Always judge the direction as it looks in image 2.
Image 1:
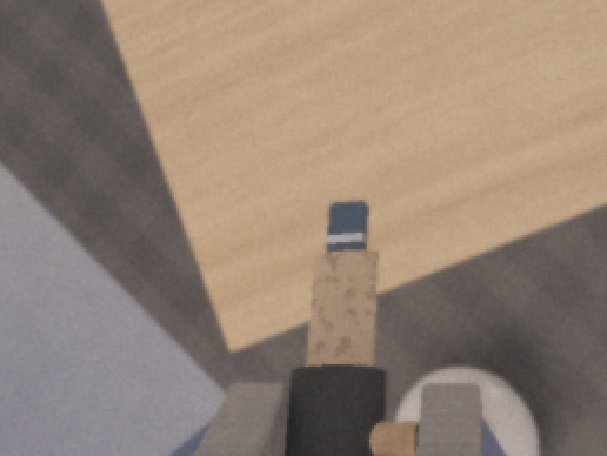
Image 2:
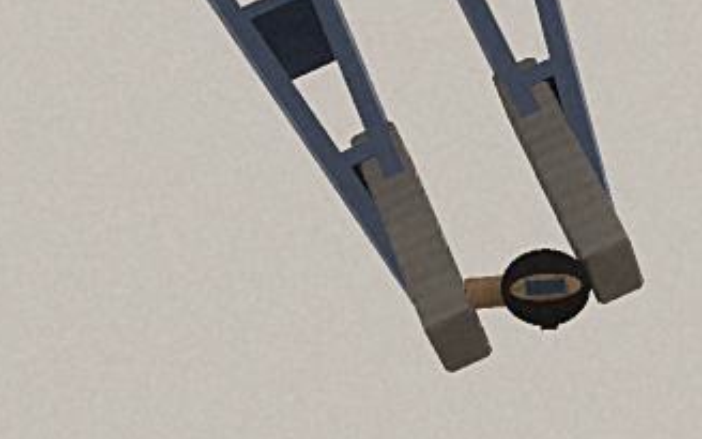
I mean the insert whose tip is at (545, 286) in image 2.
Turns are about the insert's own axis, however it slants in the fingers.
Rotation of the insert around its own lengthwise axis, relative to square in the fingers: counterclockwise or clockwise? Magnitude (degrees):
19° clockwise

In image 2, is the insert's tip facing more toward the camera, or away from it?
toward
